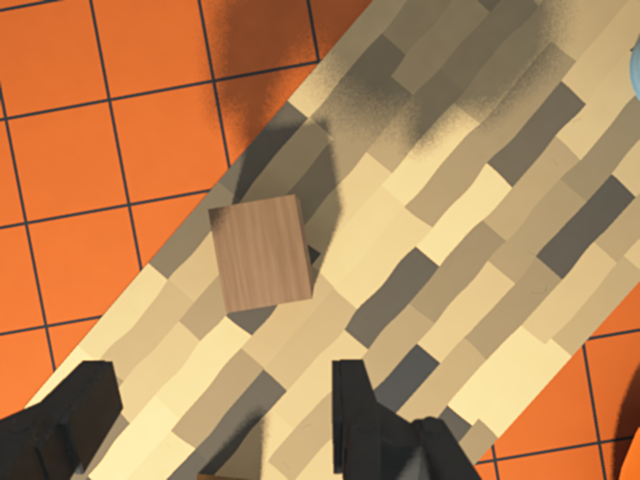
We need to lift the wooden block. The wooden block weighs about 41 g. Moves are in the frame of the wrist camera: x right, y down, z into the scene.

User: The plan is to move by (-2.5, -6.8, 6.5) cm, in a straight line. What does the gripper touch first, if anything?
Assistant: The wooden block

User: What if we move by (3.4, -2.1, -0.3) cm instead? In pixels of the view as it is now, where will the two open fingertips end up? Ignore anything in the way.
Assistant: (231, 314) and (449, 313)

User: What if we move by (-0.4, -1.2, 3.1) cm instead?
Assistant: (147, 322) and (317, 321)
